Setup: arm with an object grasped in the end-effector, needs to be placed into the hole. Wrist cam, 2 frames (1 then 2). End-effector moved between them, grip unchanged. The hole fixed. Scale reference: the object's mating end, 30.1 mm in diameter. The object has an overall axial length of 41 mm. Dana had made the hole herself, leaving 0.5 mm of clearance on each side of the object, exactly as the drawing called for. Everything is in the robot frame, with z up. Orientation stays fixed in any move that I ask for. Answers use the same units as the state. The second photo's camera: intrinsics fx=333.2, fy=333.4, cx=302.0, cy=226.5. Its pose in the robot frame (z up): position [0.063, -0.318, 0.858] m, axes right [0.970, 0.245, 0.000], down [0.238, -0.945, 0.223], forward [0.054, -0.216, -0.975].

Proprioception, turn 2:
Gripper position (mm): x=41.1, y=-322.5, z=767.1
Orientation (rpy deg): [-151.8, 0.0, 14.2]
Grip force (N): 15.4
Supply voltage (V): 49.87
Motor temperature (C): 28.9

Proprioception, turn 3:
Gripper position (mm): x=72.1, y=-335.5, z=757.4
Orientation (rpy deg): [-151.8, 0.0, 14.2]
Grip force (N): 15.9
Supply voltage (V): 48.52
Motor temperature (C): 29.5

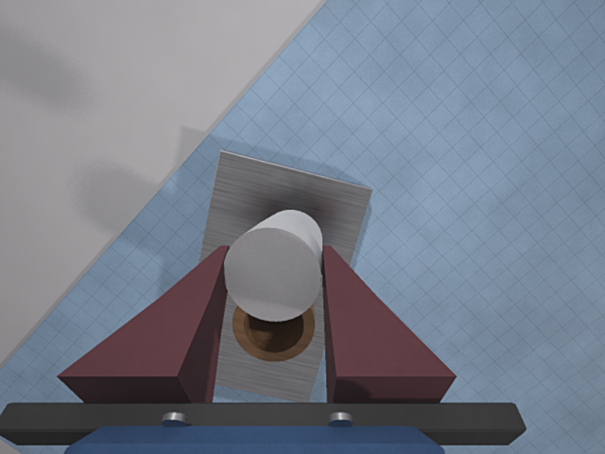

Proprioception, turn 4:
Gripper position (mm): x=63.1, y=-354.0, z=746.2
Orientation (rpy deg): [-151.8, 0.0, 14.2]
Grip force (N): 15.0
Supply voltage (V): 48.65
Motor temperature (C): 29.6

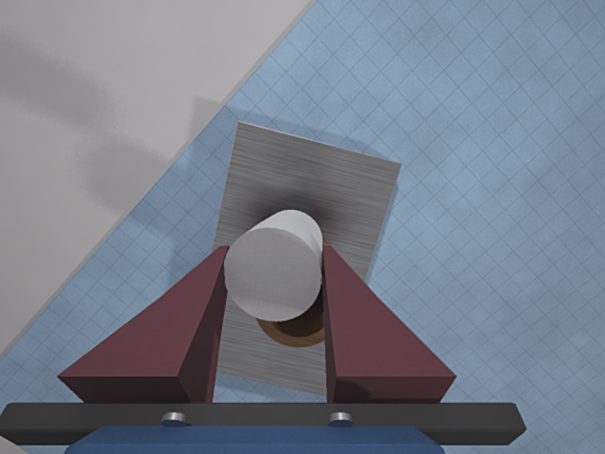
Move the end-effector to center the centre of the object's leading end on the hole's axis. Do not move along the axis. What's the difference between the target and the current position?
x=11.4, y=-31.3, z=0.0
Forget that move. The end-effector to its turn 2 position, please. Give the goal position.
x=41.1, y=-322.5, z=767.1
